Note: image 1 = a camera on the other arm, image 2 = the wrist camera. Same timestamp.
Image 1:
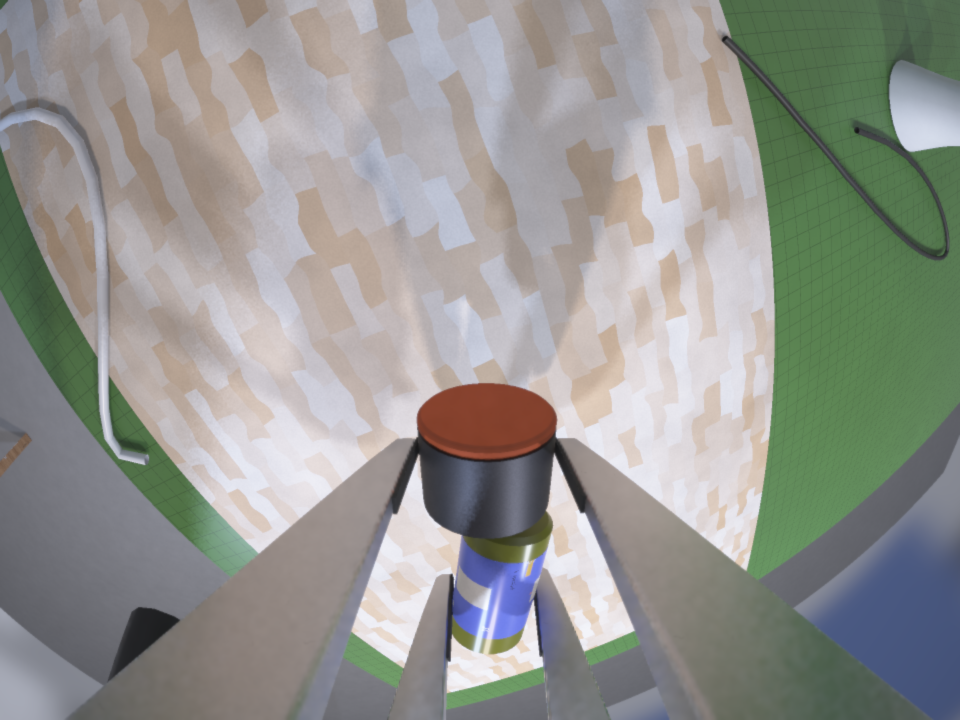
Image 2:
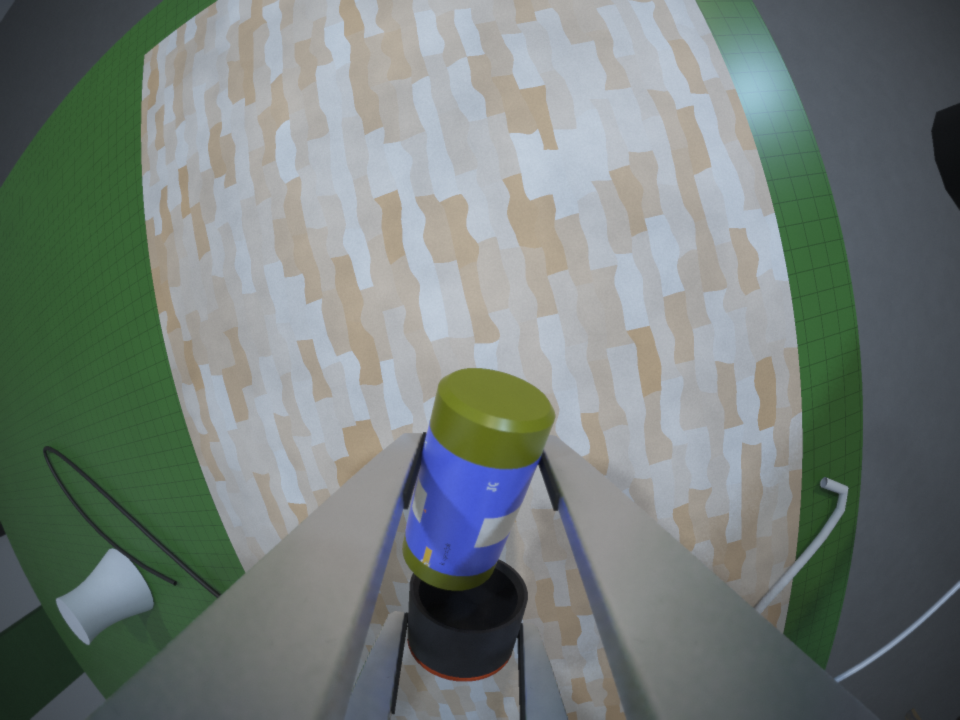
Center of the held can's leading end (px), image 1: [510, 513]
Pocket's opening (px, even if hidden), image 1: [486, 494]
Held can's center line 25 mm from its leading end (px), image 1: [499, 565]
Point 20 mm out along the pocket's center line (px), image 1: [485, 537]
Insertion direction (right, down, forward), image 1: [0.00, -0.93, -0.36]
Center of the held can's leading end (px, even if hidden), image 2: [448, 557]
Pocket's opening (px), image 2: [469, 588]
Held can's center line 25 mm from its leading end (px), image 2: [464, 504]
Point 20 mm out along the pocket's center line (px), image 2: [476, 546]
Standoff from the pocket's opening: 11 mm
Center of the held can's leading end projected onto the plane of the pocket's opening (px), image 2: [445, 579]
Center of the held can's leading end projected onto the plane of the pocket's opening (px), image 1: [511, 488]

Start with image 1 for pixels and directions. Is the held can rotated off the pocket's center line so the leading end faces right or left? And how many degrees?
7 degrees right

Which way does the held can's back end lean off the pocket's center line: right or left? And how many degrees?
7 degrees left

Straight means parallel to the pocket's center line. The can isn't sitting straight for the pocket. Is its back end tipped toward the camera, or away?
Toward

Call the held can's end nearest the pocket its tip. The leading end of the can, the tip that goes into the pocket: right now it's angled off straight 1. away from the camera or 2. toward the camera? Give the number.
1

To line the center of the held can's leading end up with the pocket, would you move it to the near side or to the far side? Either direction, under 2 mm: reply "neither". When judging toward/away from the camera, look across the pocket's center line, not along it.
Near side

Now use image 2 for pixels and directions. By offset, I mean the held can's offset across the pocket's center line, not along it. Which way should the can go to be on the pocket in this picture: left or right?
right

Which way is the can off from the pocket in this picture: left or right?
left

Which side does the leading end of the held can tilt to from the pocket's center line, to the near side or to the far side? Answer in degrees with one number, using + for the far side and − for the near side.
6

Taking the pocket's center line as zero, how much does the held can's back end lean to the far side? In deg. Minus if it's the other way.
-6
